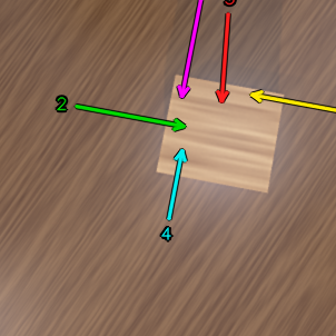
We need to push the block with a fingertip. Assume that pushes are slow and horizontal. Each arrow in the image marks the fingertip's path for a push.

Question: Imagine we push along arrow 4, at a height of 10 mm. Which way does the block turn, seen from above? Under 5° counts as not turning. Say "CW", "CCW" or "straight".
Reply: CW

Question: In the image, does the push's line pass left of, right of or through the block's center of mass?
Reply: Left of it

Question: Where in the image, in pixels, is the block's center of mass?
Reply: [220, 133]

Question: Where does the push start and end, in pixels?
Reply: From [169, 218] to [182, 150]
